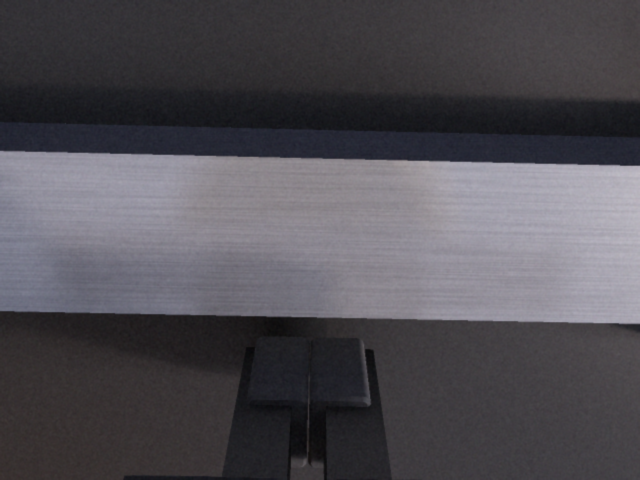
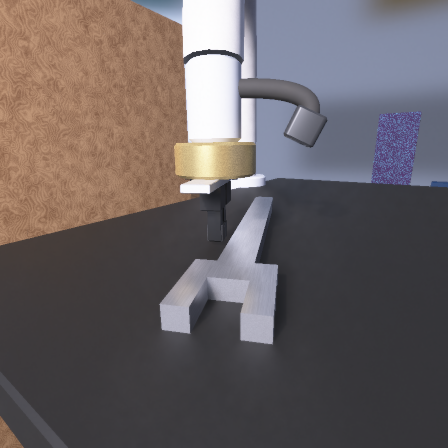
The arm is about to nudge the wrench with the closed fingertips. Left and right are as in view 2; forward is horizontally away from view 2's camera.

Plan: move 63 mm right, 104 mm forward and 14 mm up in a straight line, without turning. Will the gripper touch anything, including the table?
Yes.
